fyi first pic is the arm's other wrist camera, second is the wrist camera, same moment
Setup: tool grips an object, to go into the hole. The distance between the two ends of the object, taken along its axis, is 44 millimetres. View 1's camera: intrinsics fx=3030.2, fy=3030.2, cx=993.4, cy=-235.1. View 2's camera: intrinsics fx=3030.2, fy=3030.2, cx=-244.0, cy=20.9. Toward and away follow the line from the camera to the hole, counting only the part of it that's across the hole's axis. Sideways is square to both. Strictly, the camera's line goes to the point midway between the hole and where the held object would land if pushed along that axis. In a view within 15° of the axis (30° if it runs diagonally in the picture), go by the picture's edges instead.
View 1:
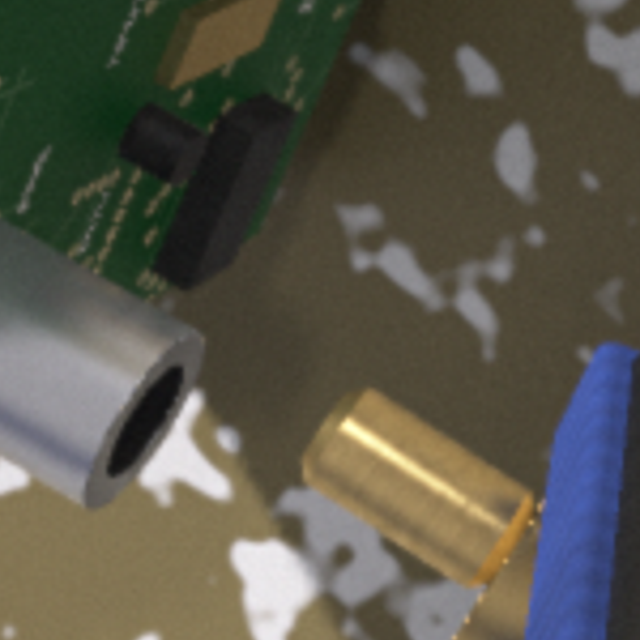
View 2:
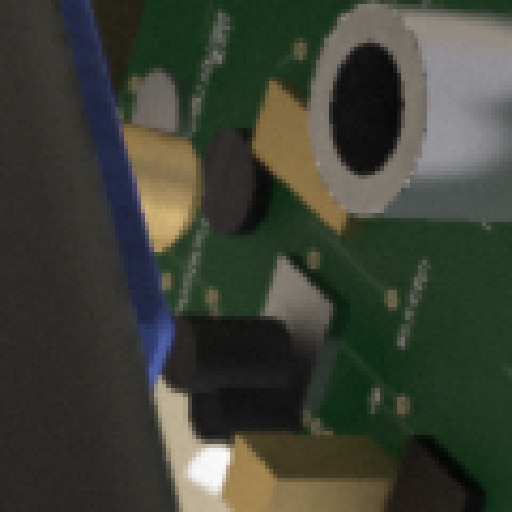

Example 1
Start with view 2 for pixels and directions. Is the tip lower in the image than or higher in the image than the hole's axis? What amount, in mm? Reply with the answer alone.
5 mm lower
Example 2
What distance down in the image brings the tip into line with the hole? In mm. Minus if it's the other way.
-5
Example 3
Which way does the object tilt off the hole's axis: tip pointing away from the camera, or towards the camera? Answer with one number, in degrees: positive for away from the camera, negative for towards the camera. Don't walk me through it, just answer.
-3.2
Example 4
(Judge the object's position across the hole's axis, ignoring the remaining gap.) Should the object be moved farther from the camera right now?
No
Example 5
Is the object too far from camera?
Yes
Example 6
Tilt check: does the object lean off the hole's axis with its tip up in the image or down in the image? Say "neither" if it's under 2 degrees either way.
Down
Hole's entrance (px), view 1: (145, 420)
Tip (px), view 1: (324, 425)
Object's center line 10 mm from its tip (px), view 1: (495, 537)
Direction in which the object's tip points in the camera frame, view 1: [-0.83, -0.55, -0.01]
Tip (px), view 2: (181, 197)
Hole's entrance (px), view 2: (366, 109)
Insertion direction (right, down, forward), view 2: [0.93, 0.07, 0.36]
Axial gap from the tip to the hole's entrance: 9 mm
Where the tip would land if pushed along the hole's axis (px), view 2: (342, 205)
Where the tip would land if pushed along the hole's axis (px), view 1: (177, 341)
